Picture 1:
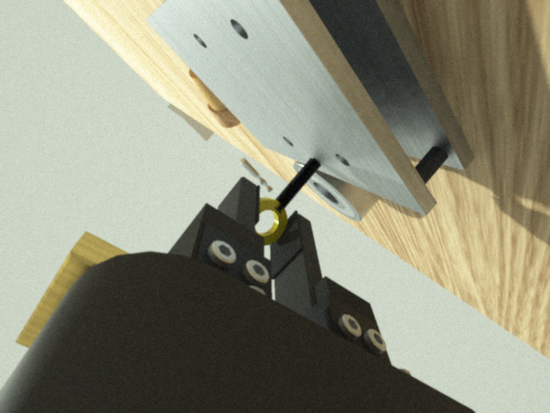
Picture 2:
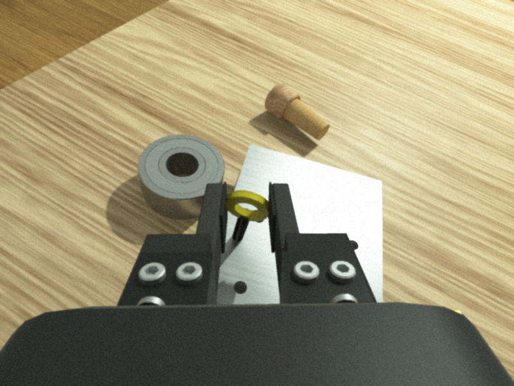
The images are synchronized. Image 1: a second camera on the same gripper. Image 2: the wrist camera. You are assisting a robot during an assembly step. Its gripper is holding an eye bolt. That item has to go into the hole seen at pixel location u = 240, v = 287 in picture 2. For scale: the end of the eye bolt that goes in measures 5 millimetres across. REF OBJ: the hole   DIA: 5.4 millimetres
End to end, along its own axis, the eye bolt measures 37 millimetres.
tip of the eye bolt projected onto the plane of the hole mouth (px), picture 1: [316, 160]
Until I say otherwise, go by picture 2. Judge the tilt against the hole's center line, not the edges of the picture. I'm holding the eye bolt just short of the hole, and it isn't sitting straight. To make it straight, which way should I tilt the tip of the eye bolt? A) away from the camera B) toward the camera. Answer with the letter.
B
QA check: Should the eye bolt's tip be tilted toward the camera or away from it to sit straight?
The tip should be tilted 5° toward the camera.
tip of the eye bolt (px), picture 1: [315, 161]
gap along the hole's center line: 1 mm
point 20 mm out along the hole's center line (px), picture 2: [247, 267]
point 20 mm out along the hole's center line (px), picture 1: [298, 211]
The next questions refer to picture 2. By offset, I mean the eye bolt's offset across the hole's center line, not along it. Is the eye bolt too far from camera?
Yes
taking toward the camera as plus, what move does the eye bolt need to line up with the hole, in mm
+21 mm
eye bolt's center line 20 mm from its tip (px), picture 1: [280, 203]
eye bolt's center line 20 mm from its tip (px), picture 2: [244, 216]
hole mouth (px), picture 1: [342, 160]
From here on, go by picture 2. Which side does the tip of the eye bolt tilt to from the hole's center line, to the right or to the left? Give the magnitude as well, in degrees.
2° left
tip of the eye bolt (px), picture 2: [237, 237]
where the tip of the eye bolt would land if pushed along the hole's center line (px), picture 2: [237, 237]
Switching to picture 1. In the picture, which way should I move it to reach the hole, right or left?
right
